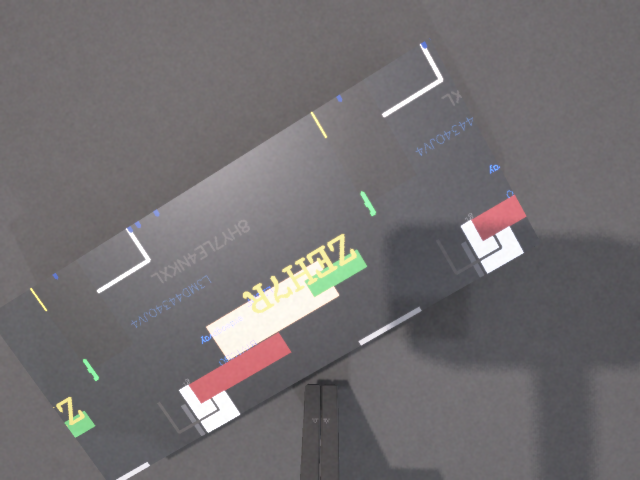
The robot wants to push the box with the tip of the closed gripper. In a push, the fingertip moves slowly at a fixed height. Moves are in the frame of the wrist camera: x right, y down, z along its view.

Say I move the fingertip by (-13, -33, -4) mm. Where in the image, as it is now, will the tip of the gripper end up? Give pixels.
(277, 290)

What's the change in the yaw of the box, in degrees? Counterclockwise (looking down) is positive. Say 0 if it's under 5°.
0

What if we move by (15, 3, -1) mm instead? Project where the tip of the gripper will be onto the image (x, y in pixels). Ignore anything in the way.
(371, 409)
